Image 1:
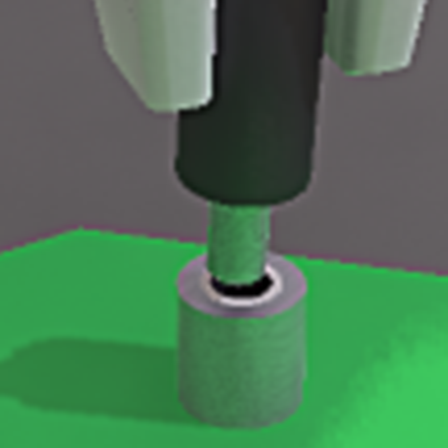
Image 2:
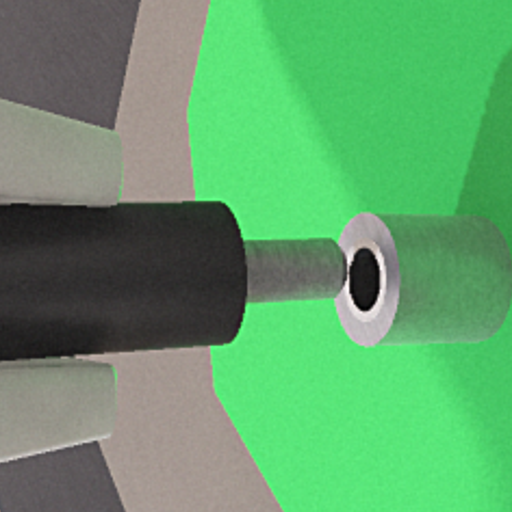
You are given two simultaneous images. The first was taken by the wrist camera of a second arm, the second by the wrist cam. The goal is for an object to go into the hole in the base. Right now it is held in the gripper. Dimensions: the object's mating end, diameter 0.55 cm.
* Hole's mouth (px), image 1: [241, 282]
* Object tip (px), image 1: [235, 273]
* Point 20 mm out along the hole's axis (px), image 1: [243, 88]
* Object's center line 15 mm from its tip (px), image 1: [245, 131]
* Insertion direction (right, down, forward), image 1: [0.01, 0.91, 0.41]
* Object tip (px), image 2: [338, 268]
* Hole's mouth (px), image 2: [364, 279]
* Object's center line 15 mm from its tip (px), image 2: [175, 275]
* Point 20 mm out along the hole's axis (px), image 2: [148, 281]
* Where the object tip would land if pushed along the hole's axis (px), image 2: [357, 268]
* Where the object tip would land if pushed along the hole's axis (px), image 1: [235, 291]
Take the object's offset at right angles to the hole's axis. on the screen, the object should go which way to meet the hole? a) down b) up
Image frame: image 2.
a
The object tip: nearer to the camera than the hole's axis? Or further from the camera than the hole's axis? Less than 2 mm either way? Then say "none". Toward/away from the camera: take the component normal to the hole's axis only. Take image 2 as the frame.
none
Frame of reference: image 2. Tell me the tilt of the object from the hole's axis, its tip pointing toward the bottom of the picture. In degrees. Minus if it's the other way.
-2
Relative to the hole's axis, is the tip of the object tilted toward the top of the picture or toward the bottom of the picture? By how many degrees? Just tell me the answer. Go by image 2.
2° up
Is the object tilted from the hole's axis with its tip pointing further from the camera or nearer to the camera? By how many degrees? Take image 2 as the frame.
3° nearer
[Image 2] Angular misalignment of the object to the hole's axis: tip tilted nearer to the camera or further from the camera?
Nearer
